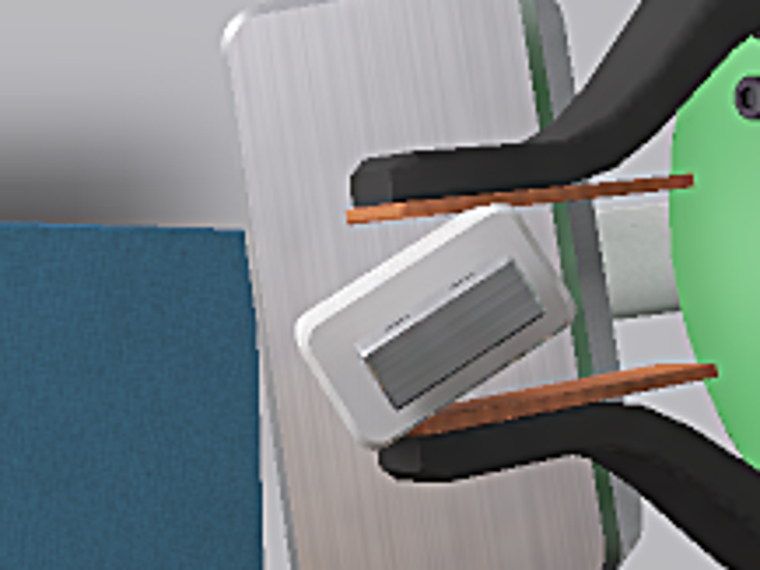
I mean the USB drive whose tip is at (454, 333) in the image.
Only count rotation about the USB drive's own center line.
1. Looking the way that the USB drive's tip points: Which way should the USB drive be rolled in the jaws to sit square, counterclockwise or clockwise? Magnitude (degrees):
26 deg counterclockwise

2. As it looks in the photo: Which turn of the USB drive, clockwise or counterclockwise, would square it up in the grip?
clockwise

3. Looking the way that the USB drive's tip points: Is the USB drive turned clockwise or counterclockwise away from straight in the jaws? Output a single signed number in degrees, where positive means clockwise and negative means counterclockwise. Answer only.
+26
